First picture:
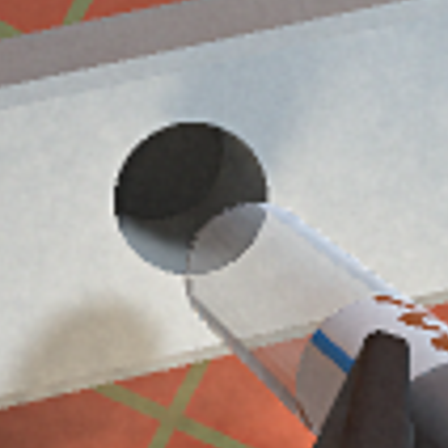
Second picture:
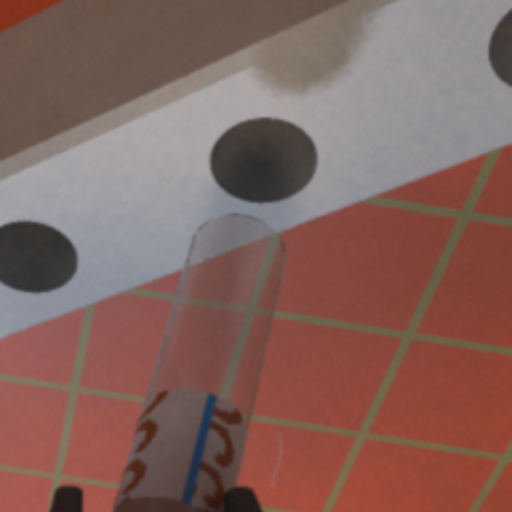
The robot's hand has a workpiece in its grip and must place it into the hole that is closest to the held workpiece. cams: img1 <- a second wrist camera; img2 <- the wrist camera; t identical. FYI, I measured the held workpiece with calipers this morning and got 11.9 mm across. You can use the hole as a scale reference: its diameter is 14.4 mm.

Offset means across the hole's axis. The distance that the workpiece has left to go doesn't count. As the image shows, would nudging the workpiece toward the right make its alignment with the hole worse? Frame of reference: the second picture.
No
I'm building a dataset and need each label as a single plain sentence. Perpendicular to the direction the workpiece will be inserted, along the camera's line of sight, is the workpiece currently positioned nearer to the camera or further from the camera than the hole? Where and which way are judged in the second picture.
It is positioned nearer to the camera.
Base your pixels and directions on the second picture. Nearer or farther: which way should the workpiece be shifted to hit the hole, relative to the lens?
Farther
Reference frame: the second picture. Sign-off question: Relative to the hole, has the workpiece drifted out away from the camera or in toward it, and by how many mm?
In toward the camera, 2 mm
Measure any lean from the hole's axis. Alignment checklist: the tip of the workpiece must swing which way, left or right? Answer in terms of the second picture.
left
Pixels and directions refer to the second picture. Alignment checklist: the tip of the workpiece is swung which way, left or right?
right
